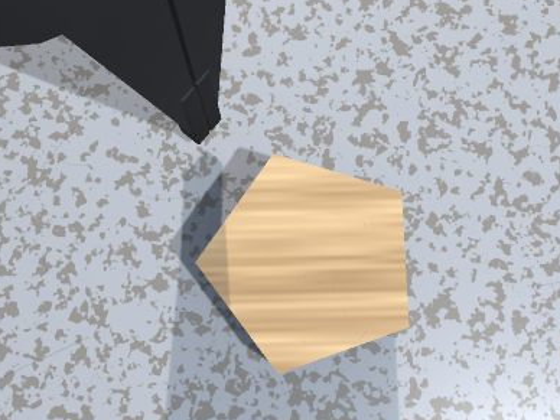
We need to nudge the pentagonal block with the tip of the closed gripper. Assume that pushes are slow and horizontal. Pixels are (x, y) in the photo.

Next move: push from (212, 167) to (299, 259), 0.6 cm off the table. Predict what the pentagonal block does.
It slides along with almost no turn.
